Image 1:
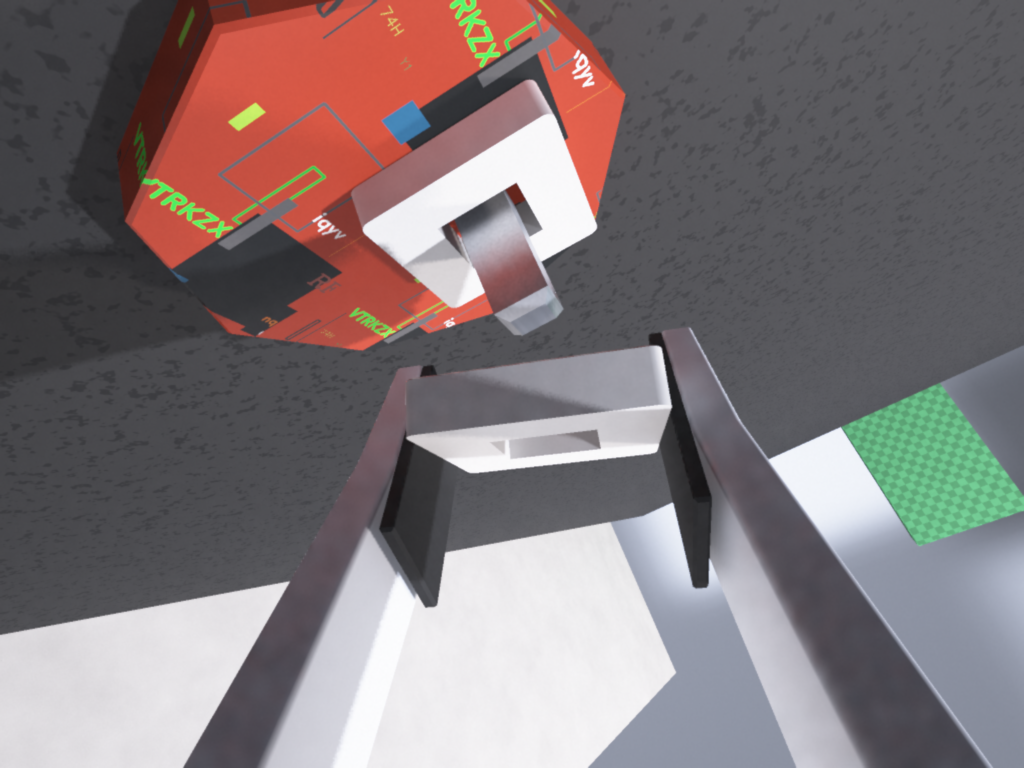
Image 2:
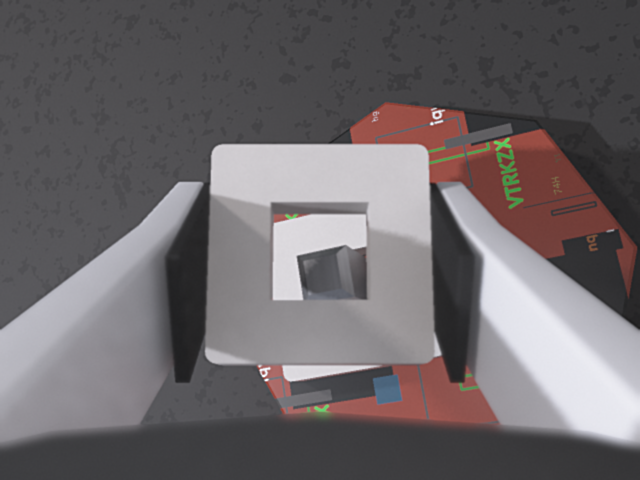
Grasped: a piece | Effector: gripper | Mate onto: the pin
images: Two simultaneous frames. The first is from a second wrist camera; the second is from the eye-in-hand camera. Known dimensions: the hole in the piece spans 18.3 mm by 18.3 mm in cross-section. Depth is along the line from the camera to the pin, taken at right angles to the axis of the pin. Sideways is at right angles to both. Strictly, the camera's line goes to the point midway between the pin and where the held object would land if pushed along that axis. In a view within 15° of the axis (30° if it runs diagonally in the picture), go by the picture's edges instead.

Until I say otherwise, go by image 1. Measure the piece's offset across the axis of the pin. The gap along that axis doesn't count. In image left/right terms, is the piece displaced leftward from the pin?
Yes
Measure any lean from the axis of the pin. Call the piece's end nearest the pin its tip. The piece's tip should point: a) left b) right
a
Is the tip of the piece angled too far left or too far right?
Too far right
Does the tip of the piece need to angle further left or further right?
Further left
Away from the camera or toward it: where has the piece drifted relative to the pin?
Away from it
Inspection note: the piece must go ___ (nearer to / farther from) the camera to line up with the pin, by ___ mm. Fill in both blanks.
Nearer to, 0.7 mm
